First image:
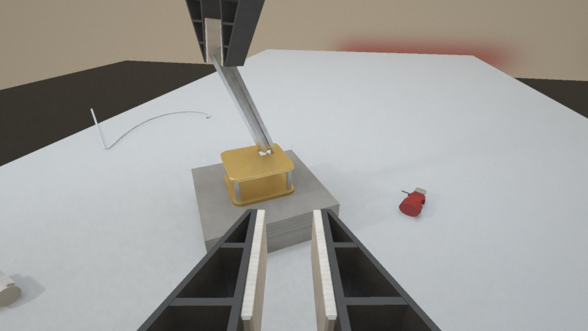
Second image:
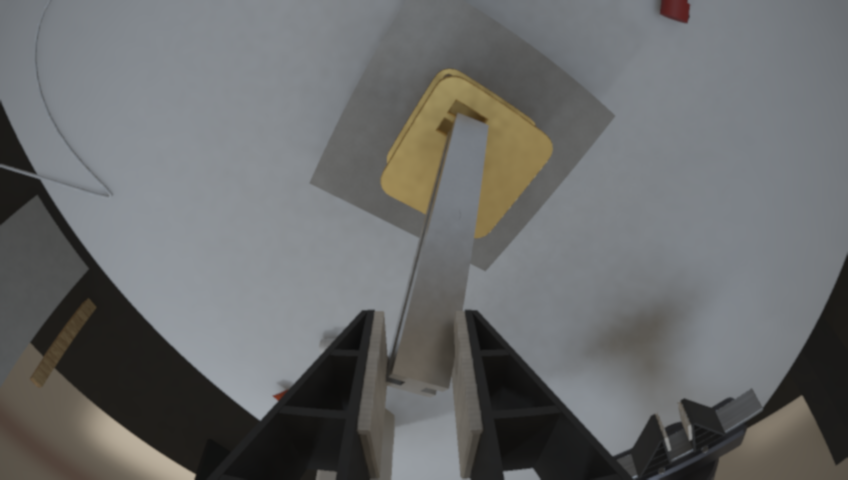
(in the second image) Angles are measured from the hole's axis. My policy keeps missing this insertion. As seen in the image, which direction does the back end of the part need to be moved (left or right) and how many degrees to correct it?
Right, 16 degrees

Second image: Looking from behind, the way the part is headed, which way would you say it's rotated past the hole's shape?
Counterclockwise.

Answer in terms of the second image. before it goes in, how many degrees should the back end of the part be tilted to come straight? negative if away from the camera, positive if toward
+14°

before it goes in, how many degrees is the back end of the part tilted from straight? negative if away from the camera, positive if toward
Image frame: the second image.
-14°

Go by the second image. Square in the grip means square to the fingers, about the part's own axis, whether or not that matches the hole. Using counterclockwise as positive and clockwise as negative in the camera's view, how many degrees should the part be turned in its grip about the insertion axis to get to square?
+17°

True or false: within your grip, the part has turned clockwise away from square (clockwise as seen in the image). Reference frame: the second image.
True

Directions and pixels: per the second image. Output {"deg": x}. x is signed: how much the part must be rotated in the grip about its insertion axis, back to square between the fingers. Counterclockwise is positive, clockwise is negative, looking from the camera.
{"deg": 17}

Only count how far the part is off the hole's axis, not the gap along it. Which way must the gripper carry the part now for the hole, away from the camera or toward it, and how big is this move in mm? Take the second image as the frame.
Toward the camera, 1.5 mm.

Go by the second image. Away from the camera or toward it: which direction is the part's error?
Away from the camera.

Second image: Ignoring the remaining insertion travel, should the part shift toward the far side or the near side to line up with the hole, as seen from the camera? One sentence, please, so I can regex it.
It should shift toward the near side.

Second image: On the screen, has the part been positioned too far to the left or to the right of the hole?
It has been positioned too far to the right.

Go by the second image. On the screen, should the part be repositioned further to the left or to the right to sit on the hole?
It should be repositioned further to the left.

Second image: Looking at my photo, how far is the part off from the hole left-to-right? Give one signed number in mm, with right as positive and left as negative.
+1.1 mm
